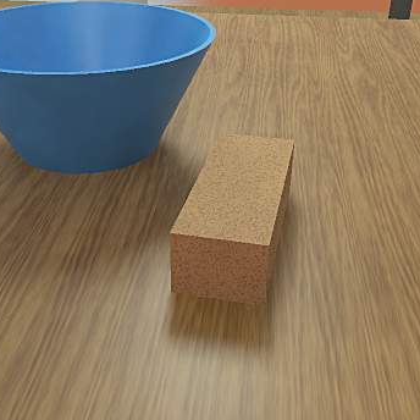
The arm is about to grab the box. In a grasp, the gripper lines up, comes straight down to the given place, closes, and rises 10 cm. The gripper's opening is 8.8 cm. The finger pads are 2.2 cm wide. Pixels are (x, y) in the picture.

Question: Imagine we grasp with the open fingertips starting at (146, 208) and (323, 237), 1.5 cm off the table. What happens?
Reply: It's held firmly, and lifts cleanly.
